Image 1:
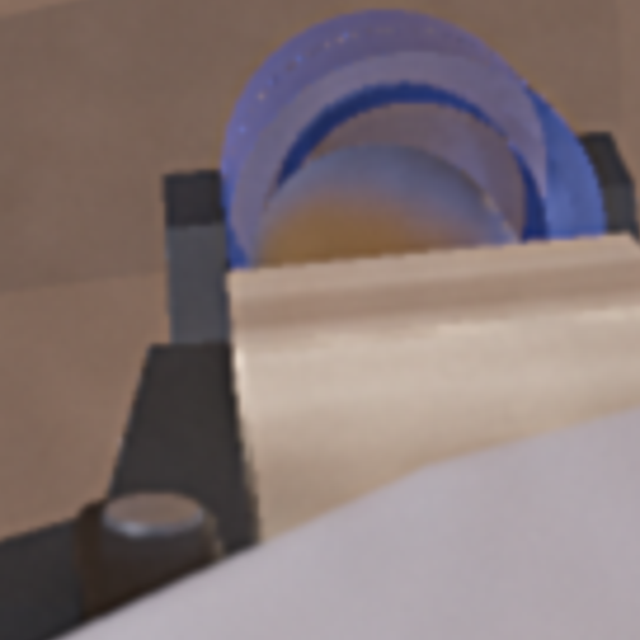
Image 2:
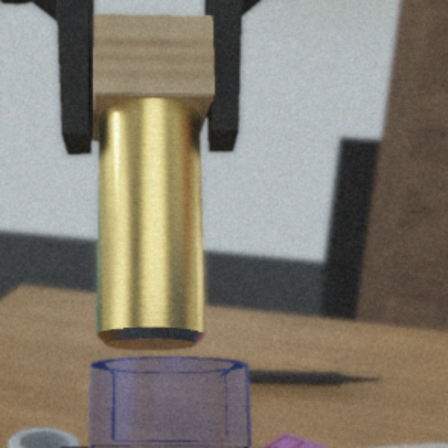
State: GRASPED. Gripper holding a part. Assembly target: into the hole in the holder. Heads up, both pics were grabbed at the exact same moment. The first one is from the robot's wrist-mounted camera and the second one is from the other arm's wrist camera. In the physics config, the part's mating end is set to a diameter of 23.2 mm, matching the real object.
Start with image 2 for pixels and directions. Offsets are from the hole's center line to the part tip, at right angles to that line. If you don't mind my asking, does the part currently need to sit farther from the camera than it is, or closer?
farther
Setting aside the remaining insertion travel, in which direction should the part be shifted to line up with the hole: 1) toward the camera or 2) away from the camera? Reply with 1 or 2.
2
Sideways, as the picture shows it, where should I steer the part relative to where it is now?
Further right
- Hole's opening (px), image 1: (417, 239)
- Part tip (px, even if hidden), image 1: (378, 271)
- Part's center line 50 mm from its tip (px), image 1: (443, 442)
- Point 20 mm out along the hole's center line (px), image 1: (442, 292)
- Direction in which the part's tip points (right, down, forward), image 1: [0.01, -0.04, 1.00]
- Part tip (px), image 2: (150, 344)
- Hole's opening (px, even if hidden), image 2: (168, 365)
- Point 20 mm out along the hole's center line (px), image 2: (167, 274)
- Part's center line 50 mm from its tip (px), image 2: (149, 126)
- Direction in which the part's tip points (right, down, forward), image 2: [-0.01, 0.97, -0.24]
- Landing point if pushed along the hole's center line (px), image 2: (150, 364)
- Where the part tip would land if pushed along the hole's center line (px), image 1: (374, 260)
